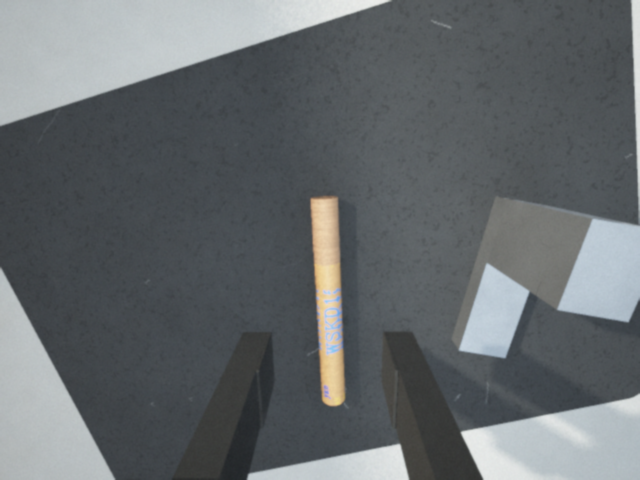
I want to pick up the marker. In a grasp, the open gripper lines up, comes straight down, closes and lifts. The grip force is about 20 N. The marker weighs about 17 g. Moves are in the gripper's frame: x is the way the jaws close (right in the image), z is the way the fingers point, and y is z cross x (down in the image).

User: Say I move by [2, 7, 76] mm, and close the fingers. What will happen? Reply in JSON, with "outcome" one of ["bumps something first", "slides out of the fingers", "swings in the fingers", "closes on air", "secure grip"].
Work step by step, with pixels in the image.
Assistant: Open fingertips: [295, 296] and [365, 296]
Their height above the table: 4 mm
Way in: clear.
The fingers overlap it by 12 mm from their tips.
Width at the pads: 16 mm
Once gripped, the pads press on it head-on.
Weight: about 17 g
Center of mass: [329, 305], 5 mm horizontally from the middle of where it's gripped
The pads can hold that.
Answer: {"outcome": "secure grip"}
